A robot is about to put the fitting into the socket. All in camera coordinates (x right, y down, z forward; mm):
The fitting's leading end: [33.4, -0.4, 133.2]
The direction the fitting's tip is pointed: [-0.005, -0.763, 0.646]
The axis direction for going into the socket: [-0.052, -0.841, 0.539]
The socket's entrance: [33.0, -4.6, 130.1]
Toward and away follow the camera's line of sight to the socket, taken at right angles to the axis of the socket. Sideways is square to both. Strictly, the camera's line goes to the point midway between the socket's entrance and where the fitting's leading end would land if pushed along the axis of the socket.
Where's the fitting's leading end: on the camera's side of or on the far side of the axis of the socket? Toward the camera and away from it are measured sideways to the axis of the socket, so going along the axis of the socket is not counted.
far side
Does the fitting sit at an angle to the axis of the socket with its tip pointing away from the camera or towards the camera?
away
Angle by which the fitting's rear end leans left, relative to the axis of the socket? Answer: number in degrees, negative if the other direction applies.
0
